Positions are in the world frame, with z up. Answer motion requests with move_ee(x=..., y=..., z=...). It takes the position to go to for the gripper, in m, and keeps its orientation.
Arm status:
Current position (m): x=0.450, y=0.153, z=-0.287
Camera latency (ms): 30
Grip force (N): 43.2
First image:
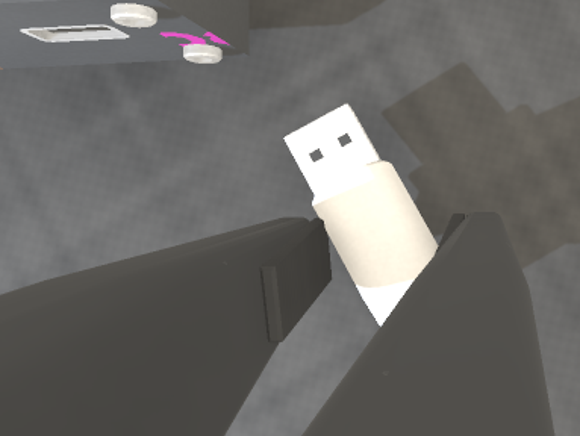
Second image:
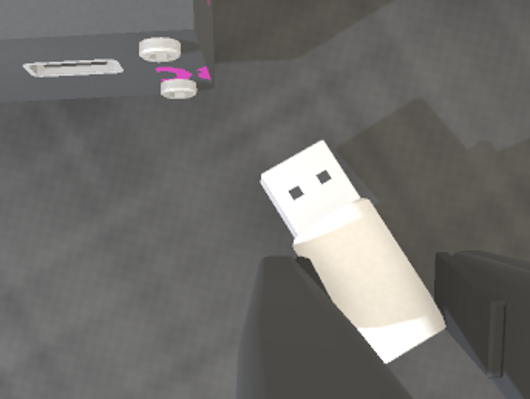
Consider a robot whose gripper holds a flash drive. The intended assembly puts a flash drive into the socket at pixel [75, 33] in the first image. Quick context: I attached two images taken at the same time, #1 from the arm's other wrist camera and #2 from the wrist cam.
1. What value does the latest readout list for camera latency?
30 ms
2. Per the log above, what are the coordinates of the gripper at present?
x=0.450, y=0.153, z=-0.287
